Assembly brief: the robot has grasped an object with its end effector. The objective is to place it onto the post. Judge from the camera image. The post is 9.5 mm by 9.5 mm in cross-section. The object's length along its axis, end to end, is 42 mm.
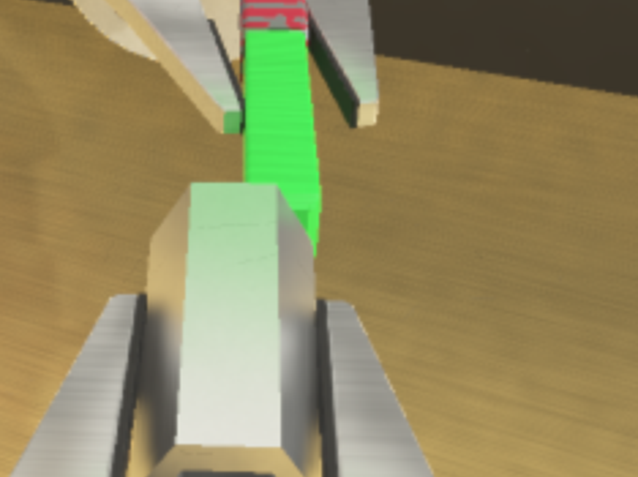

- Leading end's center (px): (231, 238)
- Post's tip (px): (281, 231)
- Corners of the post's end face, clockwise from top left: (252, 203), (314, 205), (310, 259), (249, 257)
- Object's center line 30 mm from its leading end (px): (227, 413)
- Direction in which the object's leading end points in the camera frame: [0.05, -0.75, 0.66]
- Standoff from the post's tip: 2.3 mm
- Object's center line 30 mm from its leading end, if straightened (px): (229, 383)
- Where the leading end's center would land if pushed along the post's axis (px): (231, 229)
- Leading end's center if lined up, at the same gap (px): (281, 241)
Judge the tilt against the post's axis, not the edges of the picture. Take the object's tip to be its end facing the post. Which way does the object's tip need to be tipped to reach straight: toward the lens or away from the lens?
Away from the lens, by 8.5°.
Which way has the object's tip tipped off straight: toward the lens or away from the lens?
Toward the lens, by 8.5°.
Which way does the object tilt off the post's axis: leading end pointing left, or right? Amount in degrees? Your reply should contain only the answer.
Right, 0.5°
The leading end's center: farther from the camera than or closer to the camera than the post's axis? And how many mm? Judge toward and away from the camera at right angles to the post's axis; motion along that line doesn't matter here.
Closer, 0.5 mm
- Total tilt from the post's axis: 8.5°
